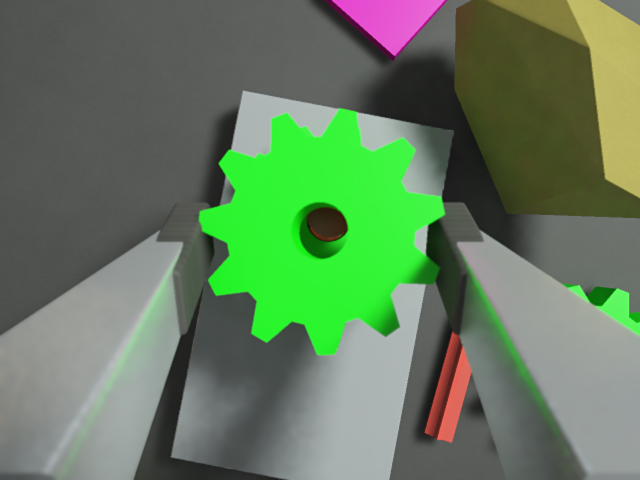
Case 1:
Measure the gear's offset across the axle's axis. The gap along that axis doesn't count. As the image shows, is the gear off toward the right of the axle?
No

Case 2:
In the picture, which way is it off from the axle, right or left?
left

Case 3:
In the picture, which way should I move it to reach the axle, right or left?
right

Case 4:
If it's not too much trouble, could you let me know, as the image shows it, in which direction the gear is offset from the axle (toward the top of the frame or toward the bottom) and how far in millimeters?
Toward the bottom of the frame, 5 mm

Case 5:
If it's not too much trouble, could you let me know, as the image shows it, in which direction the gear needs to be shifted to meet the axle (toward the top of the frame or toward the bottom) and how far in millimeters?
Toward the top of the frame, 5 mm

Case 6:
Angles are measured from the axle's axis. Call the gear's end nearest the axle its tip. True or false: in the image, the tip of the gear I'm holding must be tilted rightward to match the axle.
False
